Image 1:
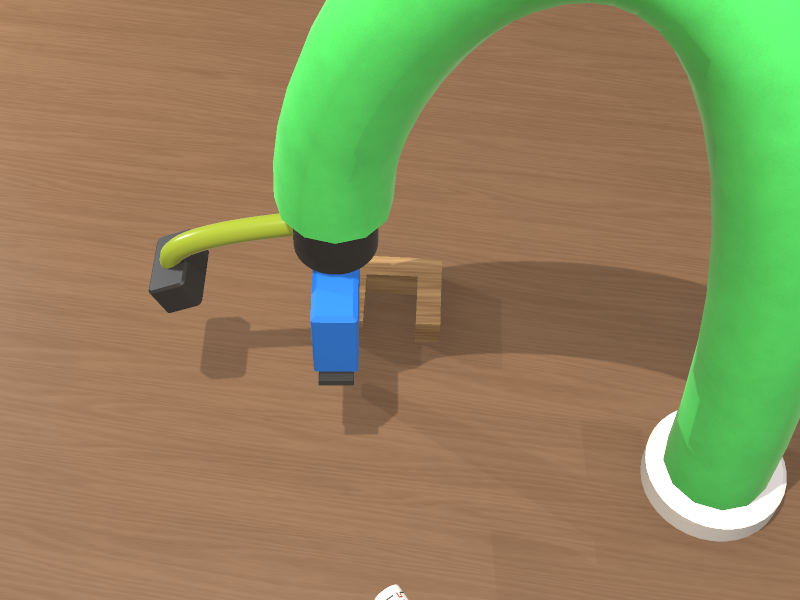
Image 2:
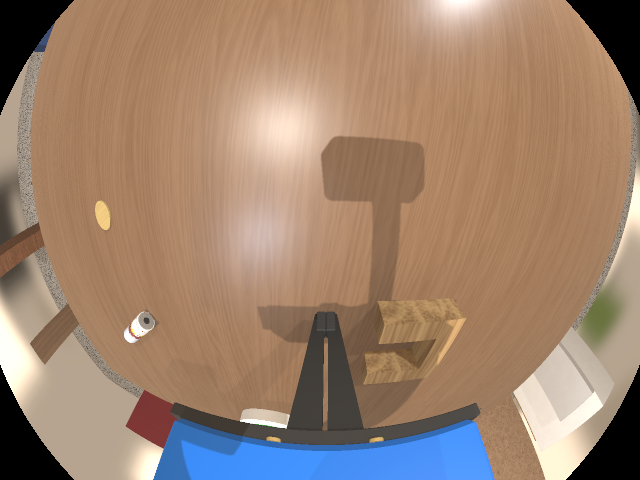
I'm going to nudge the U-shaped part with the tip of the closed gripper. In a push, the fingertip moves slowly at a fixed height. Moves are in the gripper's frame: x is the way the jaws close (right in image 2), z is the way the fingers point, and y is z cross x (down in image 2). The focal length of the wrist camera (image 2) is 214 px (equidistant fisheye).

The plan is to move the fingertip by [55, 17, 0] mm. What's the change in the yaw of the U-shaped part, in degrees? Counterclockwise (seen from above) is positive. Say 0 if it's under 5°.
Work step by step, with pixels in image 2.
The push goes from [325, 315] to [408, 328].
In image 2, it goes mostly right.
The center of mass is at [414, 345].
The push's line passes above the center of mass.
Pushing right, above the center of mass, turns it clockwise.
Answer: -17

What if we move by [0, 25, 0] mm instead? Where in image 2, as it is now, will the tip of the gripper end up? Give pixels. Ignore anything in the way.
[325, 341]
